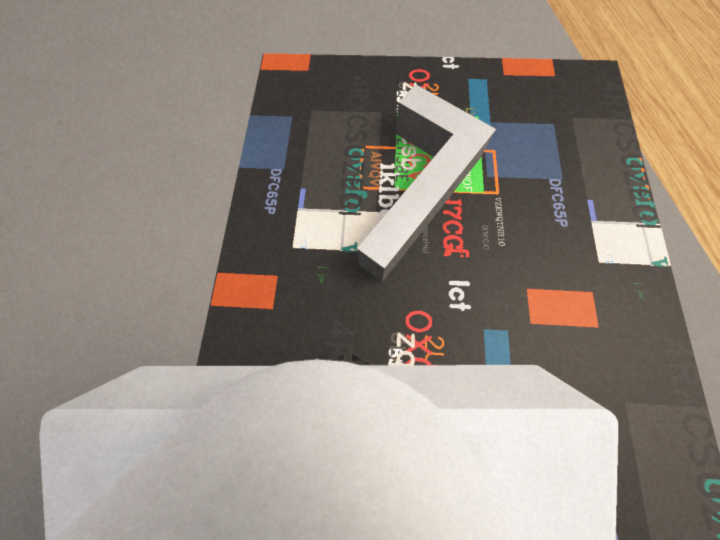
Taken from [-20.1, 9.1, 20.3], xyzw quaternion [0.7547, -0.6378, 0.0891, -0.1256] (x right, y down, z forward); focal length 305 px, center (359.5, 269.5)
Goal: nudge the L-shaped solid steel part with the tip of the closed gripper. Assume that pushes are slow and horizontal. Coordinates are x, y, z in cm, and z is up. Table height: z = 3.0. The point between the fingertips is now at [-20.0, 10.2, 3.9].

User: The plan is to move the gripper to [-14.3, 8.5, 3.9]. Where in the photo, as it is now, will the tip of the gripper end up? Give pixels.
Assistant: [395, 263]

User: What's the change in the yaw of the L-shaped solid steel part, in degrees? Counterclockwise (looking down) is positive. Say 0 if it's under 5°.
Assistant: 0
